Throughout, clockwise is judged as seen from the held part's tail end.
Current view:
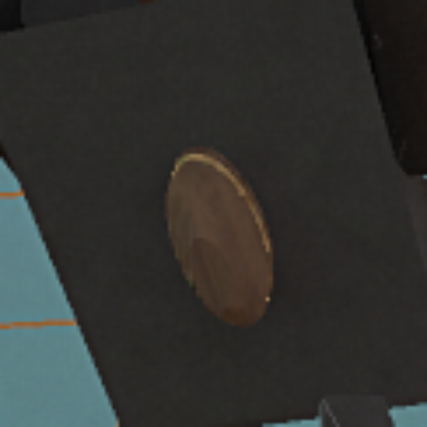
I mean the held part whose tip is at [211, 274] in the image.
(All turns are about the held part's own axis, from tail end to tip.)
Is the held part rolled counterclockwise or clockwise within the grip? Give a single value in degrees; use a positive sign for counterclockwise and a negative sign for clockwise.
-7
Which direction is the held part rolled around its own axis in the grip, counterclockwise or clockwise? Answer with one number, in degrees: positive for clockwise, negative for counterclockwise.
7
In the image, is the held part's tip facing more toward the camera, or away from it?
toward
